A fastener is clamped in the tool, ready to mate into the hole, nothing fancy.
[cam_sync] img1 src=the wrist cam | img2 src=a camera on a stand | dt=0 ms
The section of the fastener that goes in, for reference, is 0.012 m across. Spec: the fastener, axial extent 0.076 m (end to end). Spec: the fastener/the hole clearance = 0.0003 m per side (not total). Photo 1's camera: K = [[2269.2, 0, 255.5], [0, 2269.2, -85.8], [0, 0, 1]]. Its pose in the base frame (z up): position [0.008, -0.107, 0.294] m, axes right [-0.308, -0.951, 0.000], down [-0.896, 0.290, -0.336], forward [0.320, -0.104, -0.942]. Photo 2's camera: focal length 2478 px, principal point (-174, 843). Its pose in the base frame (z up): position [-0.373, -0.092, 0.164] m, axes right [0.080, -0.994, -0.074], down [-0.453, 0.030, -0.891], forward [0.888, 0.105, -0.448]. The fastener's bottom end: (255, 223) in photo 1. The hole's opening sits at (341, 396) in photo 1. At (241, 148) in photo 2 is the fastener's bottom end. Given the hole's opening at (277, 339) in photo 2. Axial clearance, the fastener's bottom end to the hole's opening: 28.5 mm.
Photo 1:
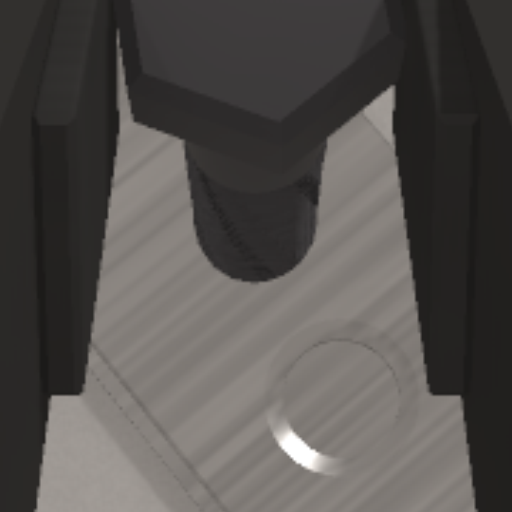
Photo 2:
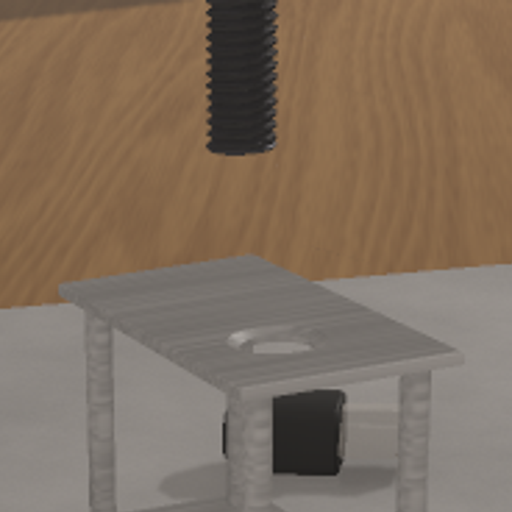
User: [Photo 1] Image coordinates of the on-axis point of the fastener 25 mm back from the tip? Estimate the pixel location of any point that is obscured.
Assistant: (255, 163)
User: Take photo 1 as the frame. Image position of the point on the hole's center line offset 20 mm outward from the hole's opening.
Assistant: (348, 369)
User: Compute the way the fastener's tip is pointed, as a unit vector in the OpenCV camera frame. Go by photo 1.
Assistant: [0.00, 0.34, 0.94]
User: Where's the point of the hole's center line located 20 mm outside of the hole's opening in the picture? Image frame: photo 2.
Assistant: (278, 218)
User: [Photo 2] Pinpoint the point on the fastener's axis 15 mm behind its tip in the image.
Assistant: (241, 55)
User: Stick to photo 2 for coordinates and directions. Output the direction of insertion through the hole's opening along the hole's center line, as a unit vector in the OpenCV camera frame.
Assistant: [0.07, 0.89, 0.45]
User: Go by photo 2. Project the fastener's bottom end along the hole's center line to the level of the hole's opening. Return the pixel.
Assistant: (241, 317)
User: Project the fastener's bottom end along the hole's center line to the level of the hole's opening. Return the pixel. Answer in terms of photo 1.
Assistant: (255, 278)
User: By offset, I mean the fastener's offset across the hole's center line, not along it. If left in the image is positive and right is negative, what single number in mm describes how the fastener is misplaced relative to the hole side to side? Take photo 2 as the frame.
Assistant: +6.0 mm
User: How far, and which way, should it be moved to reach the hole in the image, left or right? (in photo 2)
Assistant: 6.0 mm right
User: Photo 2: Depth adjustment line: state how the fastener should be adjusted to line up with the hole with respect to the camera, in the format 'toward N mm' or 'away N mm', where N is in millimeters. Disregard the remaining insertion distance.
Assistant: toward 14.5 mm
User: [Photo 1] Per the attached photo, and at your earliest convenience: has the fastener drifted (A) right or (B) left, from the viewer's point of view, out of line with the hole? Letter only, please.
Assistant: B
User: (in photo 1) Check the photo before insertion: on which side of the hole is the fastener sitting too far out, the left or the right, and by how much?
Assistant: The left, 9.2 mm
